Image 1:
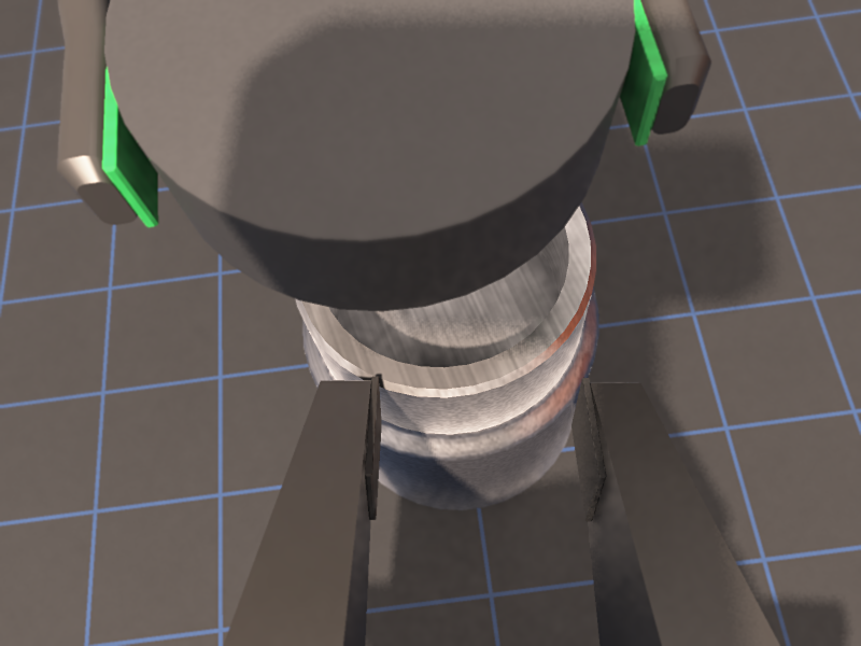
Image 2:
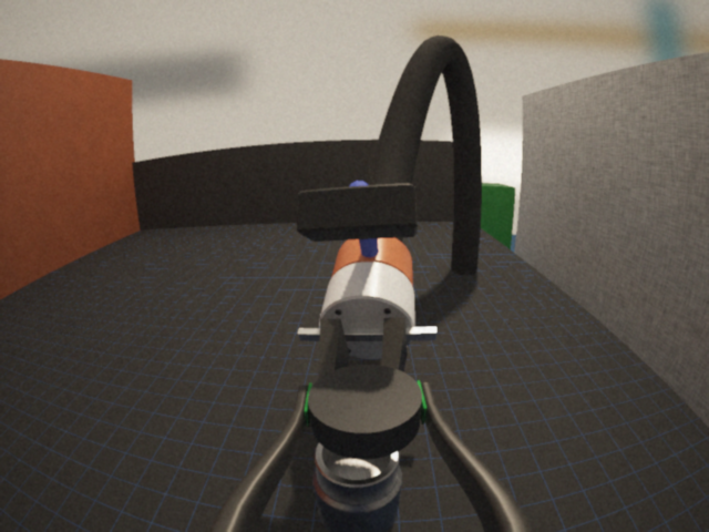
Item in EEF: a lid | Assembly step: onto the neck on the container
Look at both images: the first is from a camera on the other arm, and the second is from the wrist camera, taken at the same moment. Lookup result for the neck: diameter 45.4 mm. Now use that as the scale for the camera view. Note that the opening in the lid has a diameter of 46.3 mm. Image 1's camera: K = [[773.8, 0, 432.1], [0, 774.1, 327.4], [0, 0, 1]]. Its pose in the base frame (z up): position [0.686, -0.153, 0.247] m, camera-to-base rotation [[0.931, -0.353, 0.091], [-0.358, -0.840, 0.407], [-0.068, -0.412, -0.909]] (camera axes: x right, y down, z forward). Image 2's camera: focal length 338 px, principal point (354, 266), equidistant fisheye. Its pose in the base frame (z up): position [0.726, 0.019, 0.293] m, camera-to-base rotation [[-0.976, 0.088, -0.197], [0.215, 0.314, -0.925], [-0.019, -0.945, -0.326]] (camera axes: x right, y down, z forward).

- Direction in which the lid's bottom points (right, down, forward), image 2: [0.04, 0.96, 0.27]
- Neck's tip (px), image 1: (441, 249)
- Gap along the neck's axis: 28.3 mm
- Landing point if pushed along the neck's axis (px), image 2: (365, 457)
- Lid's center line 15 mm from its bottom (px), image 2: (364, 396)
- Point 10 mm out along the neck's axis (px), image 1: (437, 212)

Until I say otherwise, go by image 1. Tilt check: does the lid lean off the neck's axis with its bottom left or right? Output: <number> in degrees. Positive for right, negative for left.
-2

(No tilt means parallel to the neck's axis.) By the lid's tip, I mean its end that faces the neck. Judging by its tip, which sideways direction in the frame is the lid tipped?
Left
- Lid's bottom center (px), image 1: (383, 108)
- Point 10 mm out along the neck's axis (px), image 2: (356, 440)
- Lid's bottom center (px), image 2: (365, 420)

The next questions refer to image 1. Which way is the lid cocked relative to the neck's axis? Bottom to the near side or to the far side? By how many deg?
Far side, 4°

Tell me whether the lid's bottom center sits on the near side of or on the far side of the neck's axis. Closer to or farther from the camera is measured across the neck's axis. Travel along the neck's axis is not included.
Far side

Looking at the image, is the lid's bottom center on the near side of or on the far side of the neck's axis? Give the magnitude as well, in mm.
Far side, 3.3 mm
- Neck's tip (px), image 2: (356, 452)
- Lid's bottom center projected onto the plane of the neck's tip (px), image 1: (407, 235)

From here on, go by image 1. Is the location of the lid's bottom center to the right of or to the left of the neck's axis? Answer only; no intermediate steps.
Left
